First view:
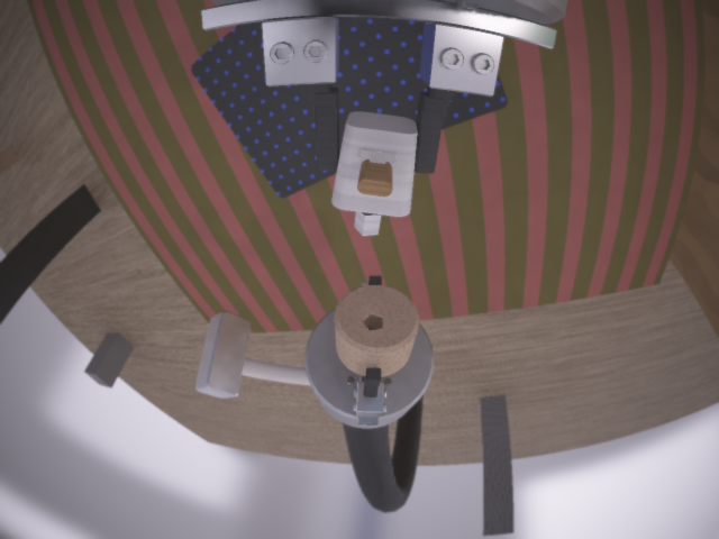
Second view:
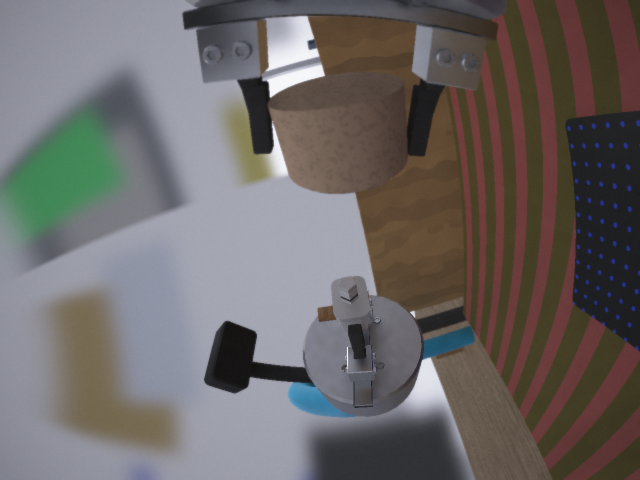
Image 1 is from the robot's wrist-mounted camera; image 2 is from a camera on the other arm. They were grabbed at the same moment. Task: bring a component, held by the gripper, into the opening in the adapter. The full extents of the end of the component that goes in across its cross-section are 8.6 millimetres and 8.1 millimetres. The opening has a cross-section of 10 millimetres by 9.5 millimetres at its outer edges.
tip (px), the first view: (367, 228)
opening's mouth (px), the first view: (373, 321)
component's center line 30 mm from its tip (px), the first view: (378, 146)
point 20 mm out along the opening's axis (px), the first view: (376, 294)
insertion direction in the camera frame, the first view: [-0.03, 0.71, 0.71]
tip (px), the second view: (346, 282)
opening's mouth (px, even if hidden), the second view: (334, 166)
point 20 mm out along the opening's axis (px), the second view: (343, 211)
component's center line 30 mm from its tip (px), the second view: (353, 312)
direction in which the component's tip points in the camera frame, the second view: [-0.19, -0.66, -0.73]
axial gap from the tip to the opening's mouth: 5.80 cm
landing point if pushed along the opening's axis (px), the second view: (324, 176)
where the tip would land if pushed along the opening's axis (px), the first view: (362, 327)
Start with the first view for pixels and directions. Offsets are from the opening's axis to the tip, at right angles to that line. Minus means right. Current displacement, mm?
5.2 mm
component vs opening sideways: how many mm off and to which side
5.2 mm, left
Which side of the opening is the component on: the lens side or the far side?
the lens side
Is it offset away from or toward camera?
Toward
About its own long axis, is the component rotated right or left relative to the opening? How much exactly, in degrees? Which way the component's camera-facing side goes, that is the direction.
left, 2.7 degrees
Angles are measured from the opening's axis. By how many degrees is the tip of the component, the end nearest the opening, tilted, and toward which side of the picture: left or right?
3.8° to the left
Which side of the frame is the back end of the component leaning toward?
Right
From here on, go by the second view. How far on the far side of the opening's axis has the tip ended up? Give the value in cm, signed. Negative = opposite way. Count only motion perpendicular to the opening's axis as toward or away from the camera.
-0.51
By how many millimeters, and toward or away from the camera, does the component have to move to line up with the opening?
5.1 mm away from the camera.
